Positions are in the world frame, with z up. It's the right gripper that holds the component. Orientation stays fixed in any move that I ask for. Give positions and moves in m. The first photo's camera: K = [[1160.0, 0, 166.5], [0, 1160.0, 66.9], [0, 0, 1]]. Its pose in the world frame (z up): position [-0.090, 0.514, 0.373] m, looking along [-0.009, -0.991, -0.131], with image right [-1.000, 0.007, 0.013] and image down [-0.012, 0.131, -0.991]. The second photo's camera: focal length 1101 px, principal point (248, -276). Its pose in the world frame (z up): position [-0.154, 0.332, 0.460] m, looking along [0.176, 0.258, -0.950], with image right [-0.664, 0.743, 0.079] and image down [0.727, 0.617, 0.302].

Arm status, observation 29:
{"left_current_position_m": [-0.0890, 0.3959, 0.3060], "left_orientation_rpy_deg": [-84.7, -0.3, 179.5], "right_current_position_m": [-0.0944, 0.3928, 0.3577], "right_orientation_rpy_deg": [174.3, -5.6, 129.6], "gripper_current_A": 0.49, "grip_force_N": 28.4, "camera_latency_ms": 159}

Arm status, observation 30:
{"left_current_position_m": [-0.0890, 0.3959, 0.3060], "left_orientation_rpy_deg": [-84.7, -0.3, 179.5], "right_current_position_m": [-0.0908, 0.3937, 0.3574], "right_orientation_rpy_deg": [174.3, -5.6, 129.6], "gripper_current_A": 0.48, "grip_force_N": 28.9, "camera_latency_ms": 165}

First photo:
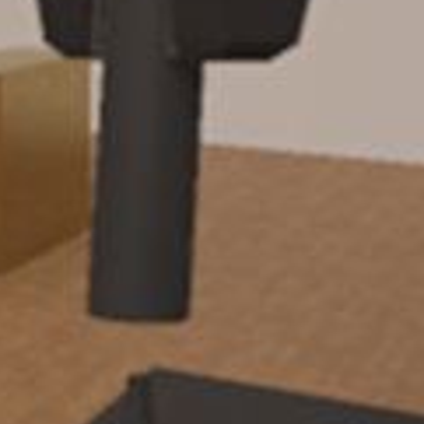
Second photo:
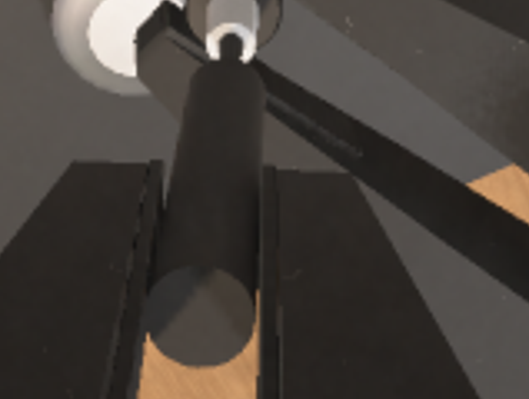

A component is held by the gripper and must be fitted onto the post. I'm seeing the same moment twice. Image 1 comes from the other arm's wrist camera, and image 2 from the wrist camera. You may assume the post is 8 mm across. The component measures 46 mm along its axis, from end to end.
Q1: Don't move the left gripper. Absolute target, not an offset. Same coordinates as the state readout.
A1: [-0.0890, 0.3959, 0.3060]
